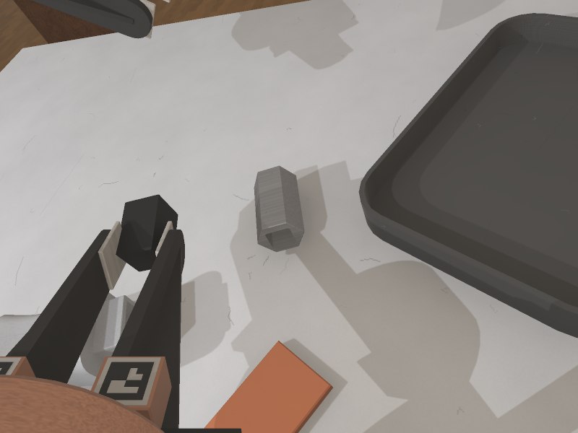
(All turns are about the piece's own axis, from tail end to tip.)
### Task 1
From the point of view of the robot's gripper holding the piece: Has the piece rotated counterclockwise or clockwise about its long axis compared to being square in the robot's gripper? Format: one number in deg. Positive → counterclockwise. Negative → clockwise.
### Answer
+17
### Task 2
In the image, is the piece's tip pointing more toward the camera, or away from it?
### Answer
Away
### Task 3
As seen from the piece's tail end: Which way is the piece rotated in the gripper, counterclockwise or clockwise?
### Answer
Counterclockwise
